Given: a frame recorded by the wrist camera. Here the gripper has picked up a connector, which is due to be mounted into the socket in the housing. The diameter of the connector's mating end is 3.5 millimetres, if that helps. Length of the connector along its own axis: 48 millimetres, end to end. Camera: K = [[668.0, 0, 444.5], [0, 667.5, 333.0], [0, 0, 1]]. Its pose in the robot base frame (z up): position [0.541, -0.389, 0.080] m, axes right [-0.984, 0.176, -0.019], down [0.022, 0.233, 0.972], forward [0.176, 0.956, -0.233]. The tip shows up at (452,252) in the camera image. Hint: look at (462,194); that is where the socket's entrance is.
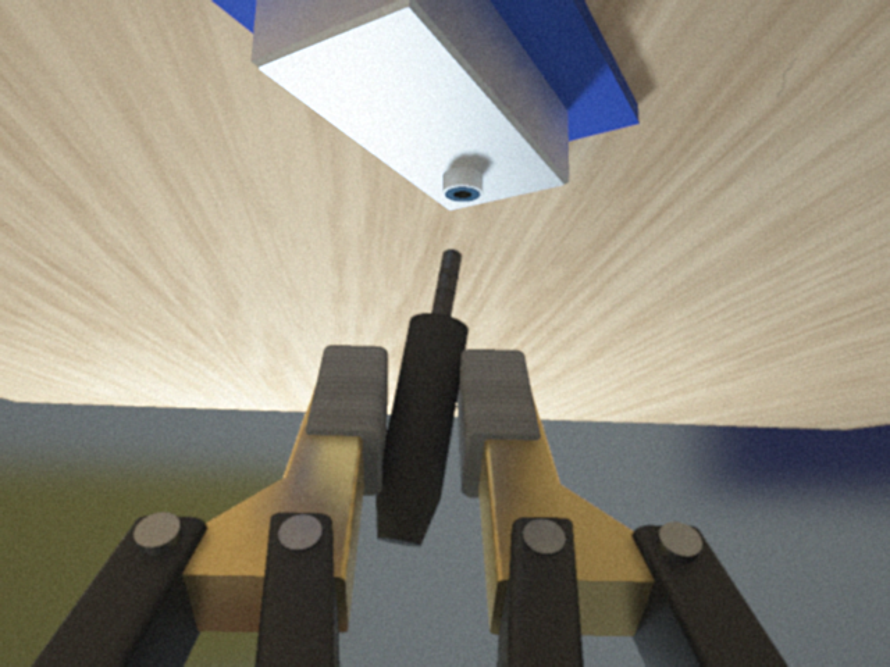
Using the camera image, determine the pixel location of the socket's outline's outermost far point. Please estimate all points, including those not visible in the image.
(462,198)
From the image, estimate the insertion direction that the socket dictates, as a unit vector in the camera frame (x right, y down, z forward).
[0.02, -0.97, 0.23]
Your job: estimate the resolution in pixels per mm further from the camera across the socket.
2.3
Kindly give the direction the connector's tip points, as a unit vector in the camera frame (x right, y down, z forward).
[0.16, -0.91, 0.39]
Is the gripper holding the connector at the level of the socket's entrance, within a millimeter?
no
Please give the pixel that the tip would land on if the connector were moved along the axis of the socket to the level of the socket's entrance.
(454,171)
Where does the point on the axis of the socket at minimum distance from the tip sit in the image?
(461,269)
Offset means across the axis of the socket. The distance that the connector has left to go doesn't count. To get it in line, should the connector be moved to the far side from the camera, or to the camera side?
To the far side from the camera, 9.1 mm.
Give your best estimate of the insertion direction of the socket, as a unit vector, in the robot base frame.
[0.00, 0.00, -1.00]
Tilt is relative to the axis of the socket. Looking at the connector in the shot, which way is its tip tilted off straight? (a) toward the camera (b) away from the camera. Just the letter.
b
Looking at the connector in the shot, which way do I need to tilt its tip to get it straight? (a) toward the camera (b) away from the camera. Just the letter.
a
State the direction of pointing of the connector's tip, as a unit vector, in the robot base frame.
[-0.11, 0.19, -0.98]
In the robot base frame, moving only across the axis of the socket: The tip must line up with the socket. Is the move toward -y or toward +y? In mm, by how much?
+y, 9.2 mm
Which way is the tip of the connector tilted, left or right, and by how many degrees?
Right, 8 degrees
